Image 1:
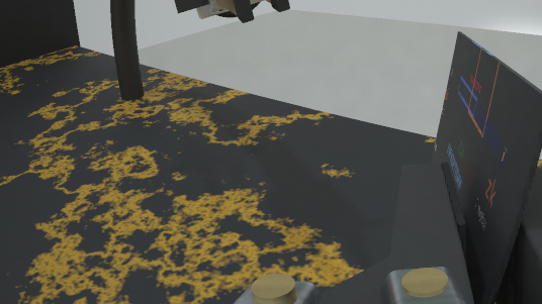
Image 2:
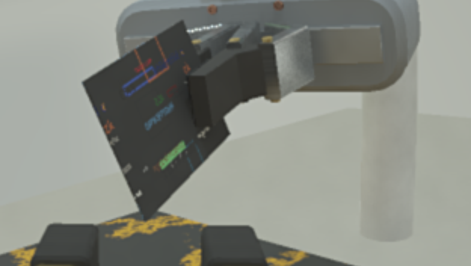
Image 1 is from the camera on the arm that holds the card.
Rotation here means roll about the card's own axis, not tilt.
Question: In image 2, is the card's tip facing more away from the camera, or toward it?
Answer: Toward
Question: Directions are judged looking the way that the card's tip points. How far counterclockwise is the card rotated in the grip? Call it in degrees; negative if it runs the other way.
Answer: -15
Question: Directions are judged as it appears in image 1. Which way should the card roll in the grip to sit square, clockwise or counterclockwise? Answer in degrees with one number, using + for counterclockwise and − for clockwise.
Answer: 15
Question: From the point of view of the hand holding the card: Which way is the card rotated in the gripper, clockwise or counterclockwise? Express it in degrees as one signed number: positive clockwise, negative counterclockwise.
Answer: 15
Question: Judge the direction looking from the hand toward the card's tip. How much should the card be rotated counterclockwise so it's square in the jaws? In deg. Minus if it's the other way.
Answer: 15
